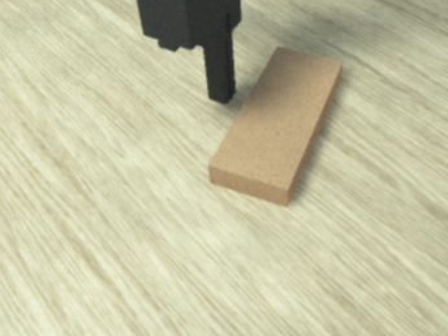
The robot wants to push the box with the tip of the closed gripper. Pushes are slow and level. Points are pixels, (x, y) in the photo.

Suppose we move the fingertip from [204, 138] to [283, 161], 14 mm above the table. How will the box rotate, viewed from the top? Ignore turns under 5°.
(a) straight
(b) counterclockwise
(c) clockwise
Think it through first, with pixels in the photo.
In the photo, it goes mostly right.
The center of mass is at [281, 117].
The push's line passes below the center of mass.
Pushing right, below the center of mass, turns it counterclockwise.
Answer: b
